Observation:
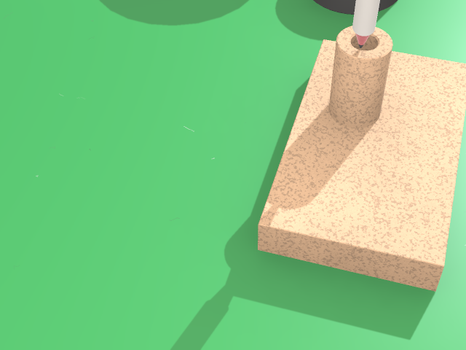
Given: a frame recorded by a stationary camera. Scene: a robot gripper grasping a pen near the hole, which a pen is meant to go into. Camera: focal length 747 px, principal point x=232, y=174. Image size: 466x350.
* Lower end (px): x=360, y=47
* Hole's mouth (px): x=364, y=41
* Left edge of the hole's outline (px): x=350, y=39
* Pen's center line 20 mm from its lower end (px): x=366, y=10
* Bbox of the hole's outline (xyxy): [350, 32, 378, 49]
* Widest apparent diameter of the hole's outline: 28 px
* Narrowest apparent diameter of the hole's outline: 17 px
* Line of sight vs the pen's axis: 38°
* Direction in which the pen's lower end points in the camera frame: [0.06, 0.47, 0.88]
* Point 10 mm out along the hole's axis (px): x=367, y=18

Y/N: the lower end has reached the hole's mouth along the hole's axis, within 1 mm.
Yes
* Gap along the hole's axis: 0.6 mm
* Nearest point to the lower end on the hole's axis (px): x=364, y=39
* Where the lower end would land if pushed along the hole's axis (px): x=360, y=48

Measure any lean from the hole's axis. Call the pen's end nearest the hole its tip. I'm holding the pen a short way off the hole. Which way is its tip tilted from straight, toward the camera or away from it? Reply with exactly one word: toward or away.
away

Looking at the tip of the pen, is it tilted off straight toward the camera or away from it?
Away

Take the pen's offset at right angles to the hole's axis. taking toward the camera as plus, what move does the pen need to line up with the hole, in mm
-4.7 mm

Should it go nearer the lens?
No

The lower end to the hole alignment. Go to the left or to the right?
Right

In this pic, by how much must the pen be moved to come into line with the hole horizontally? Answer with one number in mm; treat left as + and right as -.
-1.0 mm
